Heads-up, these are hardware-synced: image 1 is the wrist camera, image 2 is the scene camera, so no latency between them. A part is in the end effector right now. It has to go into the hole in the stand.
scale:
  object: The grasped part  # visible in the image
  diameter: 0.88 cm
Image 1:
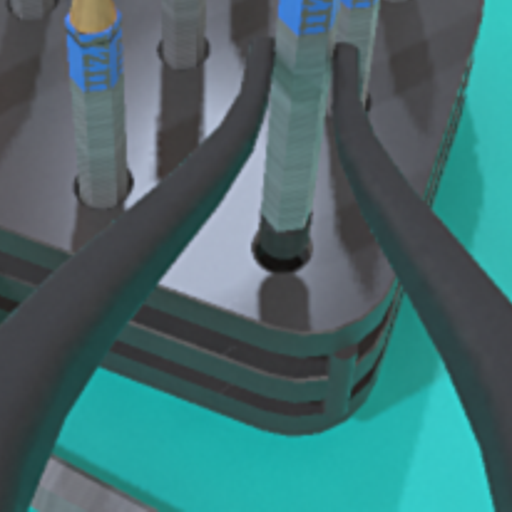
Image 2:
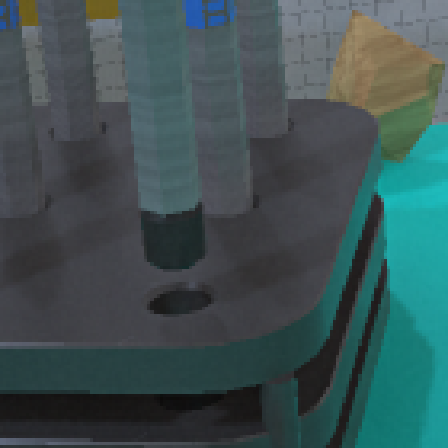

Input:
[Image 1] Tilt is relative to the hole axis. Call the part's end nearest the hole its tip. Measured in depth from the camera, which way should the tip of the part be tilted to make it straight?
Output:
Toward the camera
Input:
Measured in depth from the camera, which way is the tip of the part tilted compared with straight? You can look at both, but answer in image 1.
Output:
Away from the camera
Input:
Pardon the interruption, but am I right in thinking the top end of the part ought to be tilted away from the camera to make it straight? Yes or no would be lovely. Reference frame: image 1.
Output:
Yes
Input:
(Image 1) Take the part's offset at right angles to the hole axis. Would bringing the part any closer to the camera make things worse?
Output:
Yes
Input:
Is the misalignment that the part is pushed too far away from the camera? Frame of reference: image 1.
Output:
No
